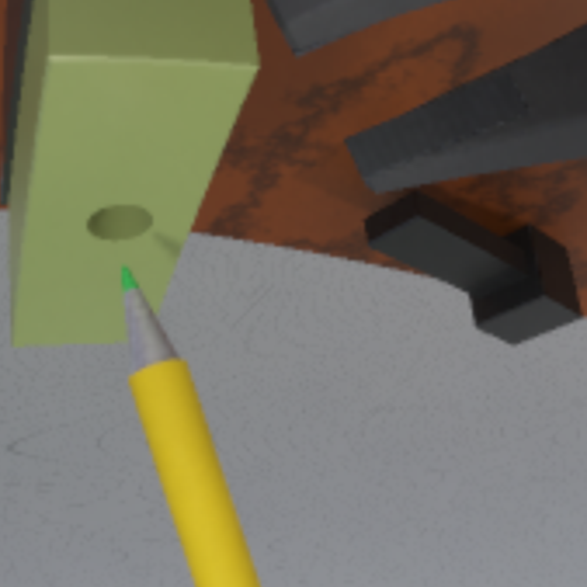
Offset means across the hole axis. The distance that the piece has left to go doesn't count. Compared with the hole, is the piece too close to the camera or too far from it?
Too close
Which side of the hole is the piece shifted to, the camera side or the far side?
The camera side, 5.4 mm.
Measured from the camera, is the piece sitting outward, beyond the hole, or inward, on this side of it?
Inward
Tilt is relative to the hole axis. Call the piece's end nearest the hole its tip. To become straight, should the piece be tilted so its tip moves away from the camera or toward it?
It should be tilted so its tip moves away from the camera.
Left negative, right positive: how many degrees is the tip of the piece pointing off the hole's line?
-12°
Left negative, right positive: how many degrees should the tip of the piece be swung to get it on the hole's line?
12°
